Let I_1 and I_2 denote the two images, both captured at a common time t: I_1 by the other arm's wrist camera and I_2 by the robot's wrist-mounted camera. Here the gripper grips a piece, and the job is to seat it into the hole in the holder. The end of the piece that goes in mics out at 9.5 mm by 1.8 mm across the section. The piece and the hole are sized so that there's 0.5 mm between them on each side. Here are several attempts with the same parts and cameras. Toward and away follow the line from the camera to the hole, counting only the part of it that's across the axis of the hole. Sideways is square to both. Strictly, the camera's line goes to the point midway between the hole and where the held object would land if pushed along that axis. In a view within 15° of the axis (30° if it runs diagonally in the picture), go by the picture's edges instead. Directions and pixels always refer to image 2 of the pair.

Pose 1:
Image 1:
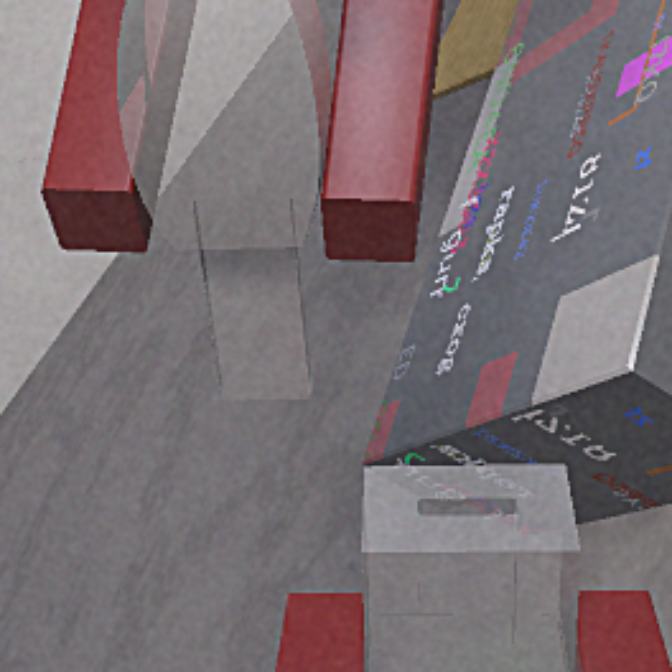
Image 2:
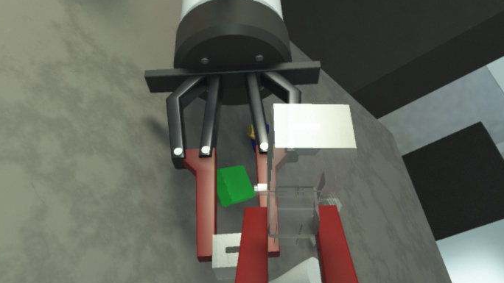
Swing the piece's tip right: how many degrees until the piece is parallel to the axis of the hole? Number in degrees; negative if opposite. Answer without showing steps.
+2
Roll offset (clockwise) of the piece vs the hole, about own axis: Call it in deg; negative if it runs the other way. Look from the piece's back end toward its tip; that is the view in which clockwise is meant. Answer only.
+3
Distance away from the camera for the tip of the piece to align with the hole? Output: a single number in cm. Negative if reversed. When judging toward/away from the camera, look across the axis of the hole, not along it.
+0.2
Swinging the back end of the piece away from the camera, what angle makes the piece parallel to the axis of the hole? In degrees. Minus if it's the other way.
-1

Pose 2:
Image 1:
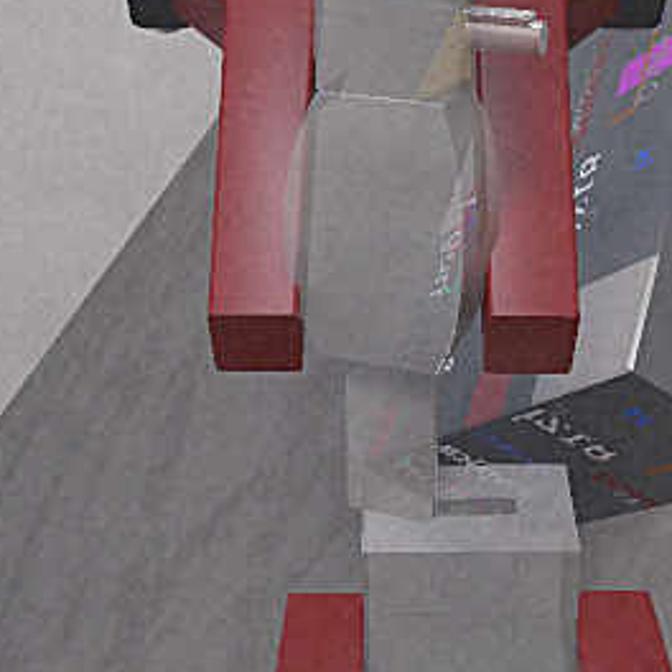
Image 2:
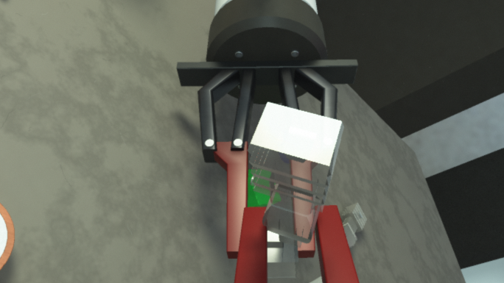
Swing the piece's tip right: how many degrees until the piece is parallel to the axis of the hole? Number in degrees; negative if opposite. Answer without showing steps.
-1
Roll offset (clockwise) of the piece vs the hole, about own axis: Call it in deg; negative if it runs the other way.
+20
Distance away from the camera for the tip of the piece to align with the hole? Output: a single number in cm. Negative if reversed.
-0.2
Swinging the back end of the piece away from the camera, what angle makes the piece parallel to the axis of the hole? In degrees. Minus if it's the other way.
+4

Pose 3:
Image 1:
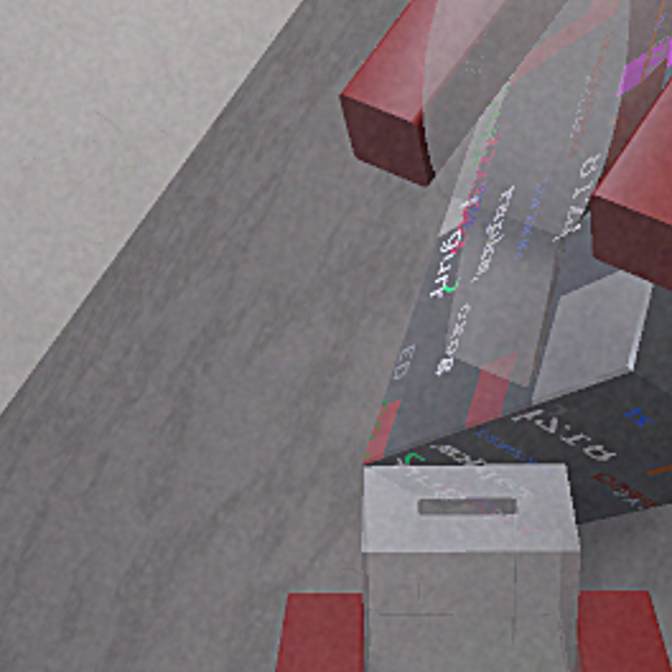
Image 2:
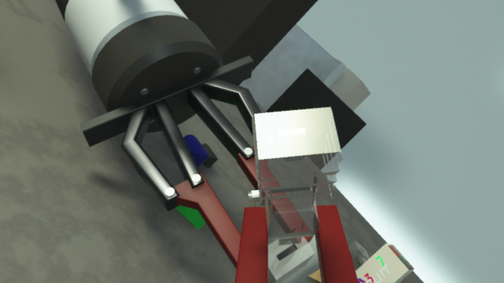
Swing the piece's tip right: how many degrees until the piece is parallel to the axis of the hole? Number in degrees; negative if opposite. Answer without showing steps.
-7
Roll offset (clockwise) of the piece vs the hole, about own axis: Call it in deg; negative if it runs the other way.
+29
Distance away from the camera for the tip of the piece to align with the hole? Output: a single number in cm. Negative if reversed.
+0.2
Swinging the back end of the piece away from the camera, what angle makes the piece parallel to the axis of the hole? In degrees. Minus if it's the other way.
+5

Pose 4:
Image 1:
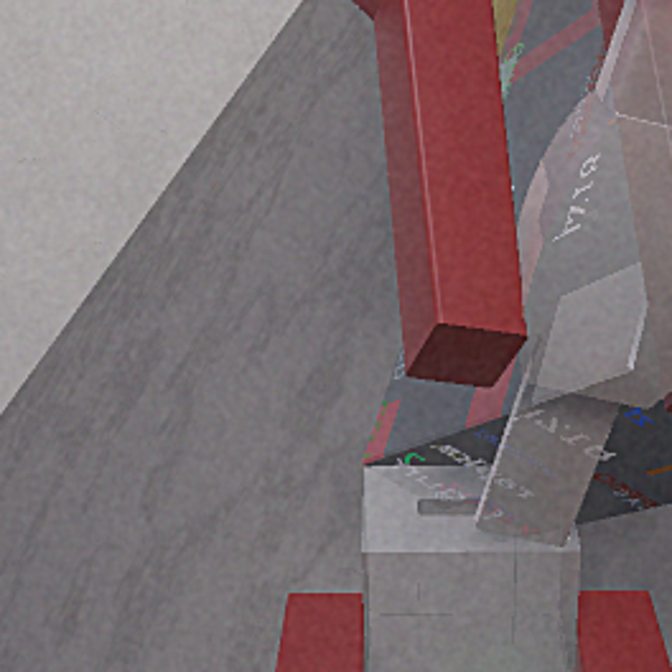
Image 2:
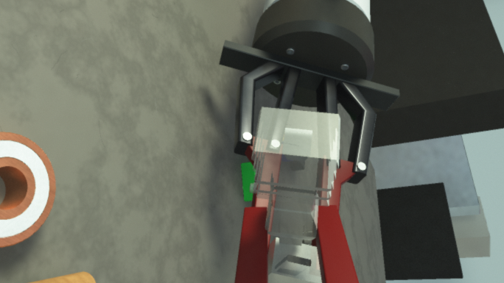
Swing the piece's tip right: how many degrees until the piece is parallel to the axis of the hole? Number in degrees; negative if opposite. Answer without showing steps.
-16
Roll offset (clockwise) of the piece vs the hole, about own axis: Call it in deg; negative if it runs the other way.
-1
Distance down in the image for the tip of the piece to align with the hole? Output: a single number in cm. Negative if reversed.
+0.7
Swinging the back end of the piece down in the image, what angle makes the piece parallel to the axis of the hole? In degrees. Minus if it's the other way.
+1
